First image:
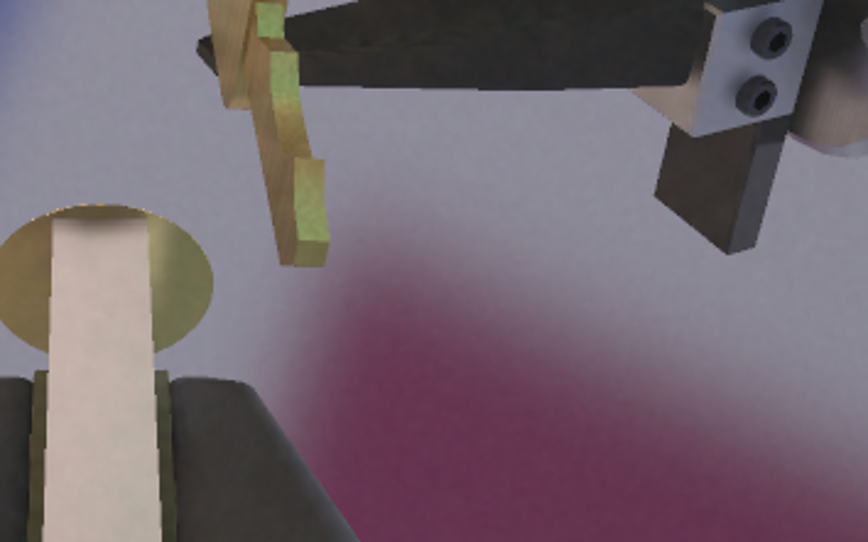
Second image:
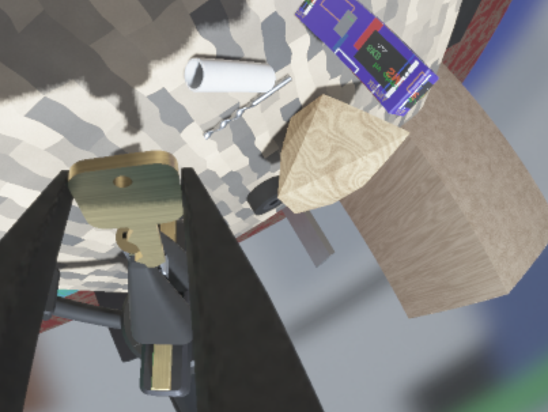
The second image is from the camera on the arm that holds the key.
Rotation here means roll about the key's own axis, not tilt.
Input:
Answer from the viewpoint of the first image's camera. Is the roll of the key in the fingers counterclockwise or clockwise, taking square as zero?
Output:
clockwise
